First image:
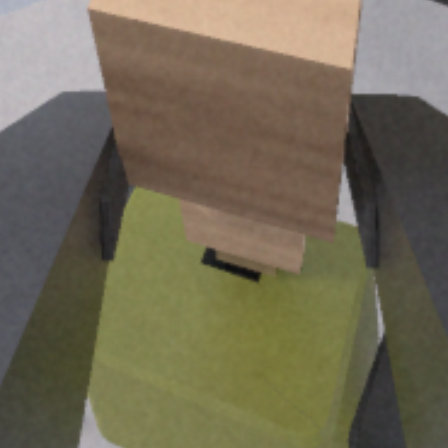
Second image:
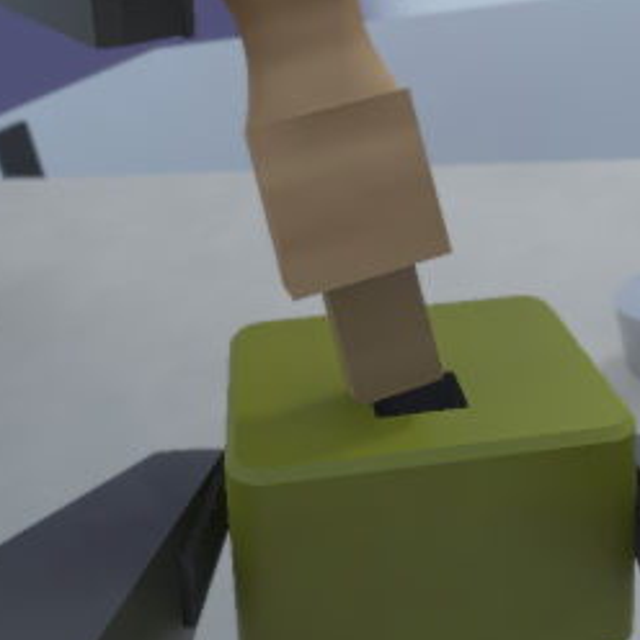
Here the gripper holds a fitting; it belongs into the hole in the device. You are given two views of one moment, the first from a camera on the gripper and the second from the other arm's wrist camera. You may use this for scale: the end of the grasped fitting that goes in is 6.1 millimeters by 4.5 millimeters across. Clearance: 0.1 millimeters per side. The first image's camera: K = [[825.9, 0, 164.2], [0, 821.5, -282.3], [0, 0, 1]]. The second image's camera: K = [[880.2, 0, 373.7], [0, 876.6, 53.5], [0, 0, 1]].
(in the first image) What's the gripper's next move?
Swing the fitting's tail end 2° to the left and 18° further from the camera, pivoting on its tip. Turn it 6° clockwise, as seen from its tail end. Shift the fitting 1.6 mm to the left. Then guide it straight in.
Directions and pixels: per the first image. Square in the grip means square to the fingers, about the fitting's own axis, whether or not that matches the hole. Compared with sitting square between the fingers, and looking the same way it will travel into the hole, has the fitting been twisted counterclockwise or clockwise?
clockwise
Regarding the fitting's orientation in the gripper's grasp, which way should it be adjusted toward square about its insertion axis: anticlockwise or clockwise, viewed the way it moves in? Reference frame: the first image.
Anticlockwise
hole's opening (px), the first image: (236, 250)
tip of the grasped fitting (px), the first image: (250, 244)
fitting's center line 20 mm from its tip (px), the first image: (248, 168)
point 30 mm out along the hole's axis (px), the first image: (196, 36)
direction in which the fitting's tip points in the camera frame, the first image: [0.08, 0.76, 0.65]
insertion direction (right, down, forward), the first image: [0.15, 0.91, 0.39]
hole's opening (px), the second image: (416, 393)
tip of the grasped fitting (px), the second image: (394, 384)
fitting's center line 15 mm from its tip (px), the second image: (339, 172)
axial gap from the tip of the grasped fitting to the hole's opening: 1.2 mm
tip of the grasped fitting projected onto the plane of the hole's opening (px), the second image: (394, 399)
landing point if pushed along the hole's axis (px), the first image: (252, 251)
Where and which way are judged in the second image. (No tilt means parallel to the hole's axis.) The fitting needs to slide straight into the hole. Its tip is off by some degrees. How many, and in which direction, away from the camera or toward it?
13 degrees, toward the camera.
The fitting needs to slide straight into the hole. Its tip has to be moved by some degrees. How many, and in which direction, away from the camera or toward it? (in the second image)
13 degrees, away from the camera.
